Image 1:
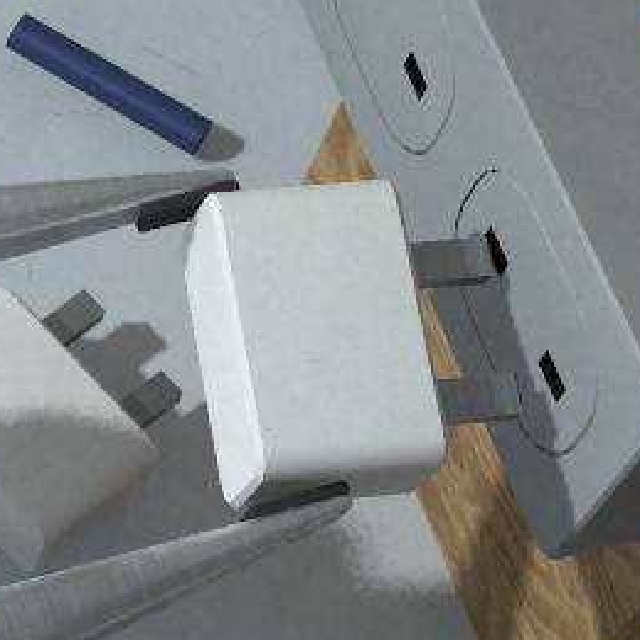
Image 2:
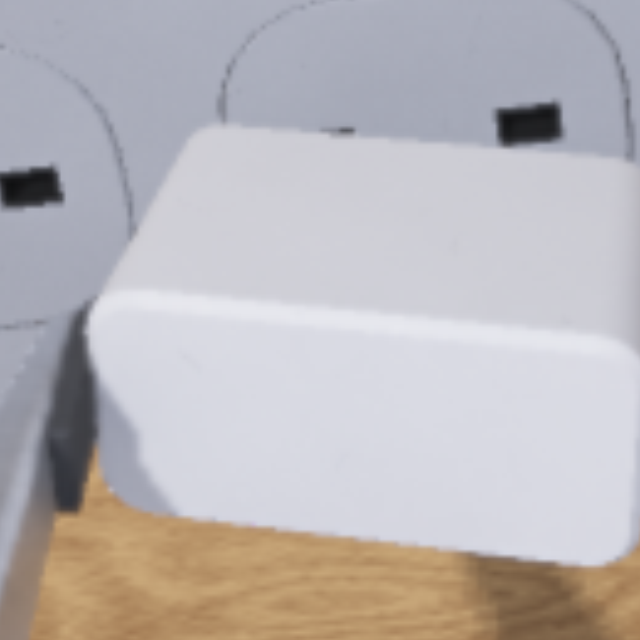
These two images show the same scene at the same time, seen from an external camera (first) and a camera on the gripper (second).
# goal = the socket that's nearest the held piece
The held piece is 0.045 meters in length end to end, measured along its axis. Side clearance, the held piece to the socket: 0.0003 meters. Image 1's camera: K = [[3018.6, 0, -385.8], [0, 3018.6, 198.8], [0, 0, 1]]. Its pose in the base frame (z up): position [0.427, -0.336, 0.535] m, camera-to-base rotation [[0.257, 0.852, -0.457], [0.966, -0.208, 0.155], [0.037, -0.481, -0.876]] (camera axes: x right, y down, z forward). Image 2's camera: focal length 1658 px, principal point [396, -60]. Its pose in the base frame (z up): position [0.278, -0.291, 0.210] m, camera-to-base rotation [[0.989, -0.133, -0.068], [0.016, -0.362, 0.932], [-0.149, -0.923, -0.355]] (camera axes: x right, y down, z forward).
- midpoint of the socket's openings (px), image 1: [523, 313]
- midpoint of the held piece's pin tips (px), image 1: [502, 327]
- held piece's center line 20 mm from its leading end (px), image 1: [375, 338]
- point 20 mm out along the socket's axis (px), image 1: [402, 341]
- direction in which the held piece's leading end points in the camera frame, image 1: [0.99, -0.08, 0.08]
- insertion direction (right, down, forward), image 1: [0.97, -0.21, 0.15]
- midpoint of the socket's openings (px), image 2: [427, 137]
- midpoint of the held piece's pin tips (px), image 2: [440, 157]
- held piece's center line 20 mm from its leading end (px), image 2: [409, 264]
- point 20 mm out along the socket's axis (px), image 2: [427, 236]
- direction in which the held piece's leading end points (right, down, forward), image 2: [0.17, -0.38, 0.91]
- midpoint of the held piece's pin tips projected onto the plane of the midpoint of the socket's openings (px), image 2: [439, 140]
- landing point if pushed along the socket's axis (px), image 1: [525, 322]
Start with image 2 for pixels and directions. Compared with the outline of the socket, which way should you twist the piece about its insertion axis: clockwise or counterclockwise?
Twist it counterclockwise.
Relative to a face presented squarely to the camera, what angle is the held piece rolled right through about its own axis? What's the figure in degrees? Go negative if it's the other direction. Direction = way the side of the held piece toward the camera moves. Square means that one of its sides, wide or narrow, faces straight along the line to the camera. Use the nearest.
-13
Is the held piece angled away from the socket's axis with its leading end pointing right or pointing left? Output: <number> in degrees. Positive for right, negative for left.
+9
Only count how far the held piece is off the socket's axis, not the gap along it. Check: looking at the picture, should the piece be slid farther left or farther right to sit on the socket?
Farther left
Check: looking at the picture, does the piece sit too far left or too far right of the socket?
Too far right
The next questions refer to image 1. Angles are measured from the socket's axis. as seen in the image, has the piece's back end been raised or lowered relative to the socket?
it's been raised.
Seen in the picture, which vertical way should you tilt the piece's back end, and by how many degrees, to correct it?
Down, 8°
